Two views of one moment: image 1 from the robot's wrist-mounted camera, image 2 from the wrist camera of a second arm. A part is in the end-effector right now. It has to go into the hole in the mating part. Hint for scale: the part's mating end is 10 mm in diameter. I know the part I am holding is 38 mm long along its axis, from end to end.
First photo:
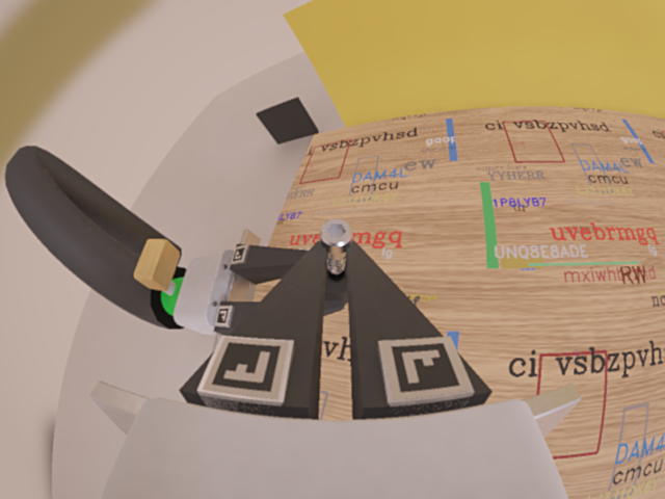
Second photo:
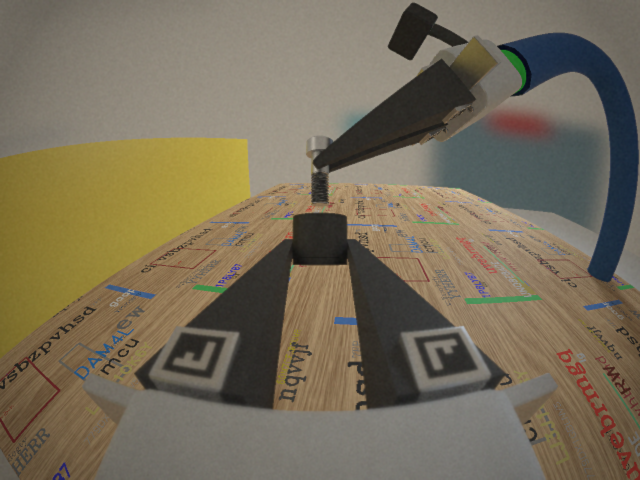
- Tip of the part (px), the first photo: [336, 266]
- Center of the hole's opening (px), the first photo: [336, 271]
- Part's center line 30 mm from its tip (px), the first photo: [336, 239]
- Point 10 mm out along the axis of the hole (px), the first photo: [336, 264]
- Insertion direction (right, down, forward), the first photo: [0.01, 0.49, 0.87]
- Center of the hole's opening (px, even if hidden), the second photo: [320, 217]
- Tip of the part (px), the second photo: [320, 204]
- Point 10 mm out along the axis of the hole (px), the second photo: [320, 198]
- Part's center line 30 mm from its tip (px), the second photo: [320, 152]
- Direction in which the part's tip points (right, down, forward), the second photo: [0.00, 1.00, -0.08]
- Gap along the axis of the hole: 7 mm
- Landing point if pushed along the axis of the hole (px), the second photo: [320, 217]
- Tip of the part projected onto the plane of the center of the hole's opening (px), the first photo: [336, 271]
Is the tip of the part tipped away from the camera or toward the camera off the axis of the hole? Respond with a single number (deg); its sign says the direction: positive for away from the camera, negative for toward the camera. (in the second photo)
0
